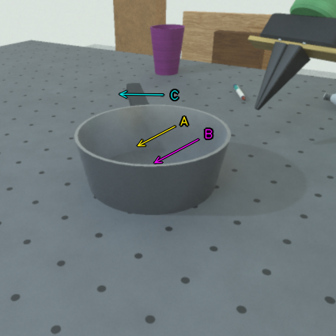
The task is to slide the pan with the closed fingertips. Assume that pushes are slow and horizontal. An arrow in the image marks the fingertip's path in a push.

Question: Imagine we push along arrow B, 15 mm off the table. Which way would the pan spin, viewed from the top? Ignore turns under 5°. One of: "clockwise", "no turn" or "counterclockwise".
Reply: no turn
